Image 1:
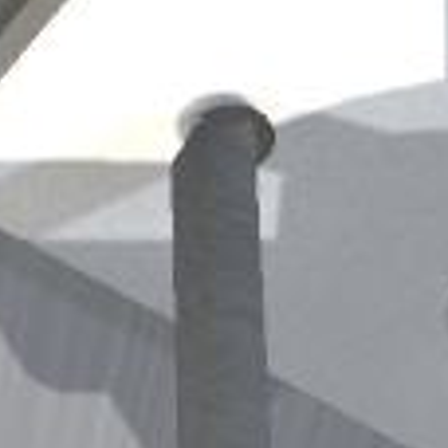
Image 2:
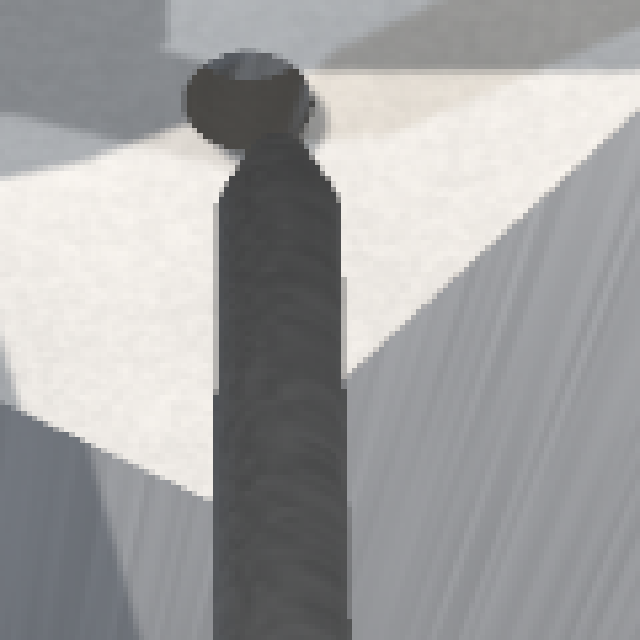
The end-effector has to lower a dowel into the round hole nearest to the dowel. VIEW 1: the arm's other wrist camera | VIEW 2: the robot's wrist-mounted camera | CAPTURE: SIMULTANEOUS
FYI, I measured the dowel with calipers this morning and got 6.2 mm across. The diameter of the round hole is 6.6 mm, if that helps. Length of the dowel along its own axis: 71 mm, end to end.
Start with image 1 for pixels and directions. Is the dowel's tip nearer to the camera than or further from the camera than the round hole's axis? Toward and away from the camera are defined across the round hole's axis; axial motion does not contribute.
nearer
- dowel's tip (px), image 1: [212, 135]
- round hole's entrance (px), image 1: [231, 139]
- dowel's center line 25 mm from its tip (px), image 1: [222, 393]
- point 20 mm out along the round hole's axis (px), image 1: [240, 339]
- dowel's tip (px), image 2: [278, 156]
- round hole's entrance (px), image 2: [248, 102]
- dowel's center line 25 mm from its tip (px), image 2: [280, 539]
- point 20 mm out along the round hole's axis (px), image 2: [247, 399]
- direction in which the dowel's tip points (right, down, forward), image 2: [0.00, -0.84, 0.55]
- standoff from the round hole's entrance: 2 mm
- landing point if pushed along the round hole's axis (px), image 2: [278, 131]
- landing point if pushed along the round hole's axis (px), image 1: [211, 118]
